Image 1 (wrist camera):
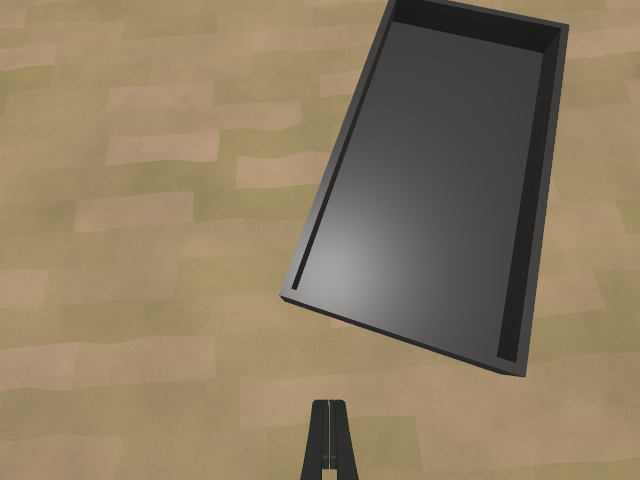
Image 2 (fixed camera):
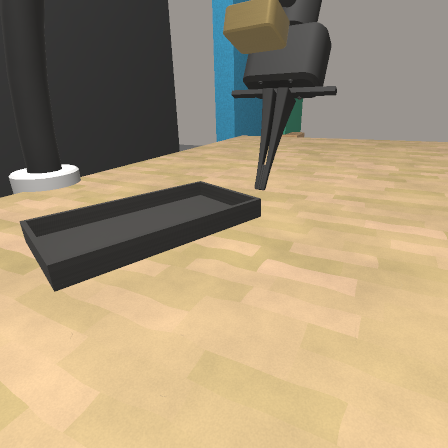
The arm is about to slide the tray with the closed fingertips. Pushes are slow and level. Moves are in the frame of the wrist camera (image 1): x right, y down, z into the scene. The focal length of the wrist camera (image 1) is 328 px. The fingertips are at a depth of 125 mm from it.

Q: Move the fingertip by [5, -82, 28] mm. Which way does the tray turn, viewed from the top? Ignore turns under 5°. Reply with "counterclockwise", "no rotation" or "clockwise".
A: clockwise
